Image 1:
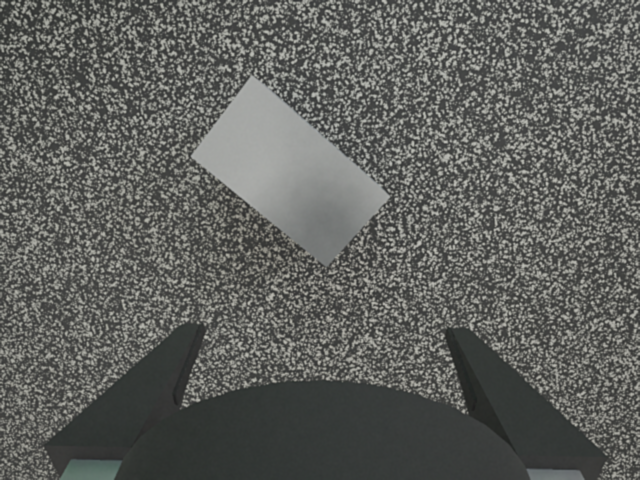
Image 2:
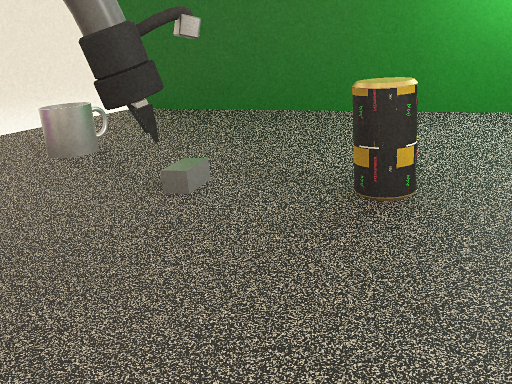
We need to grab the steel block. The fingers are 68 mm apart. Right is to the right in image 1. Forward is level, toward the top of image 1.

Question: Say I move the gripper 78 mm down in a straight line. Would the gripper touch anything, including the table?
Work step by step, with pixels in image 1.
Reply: Path of the gripper's tip: (324, 329) to (325, 252)
Height above the table: 71 mm to -7 mm
After 72 mm, a finger hits the table at (248, 258).
Answer: Yes.
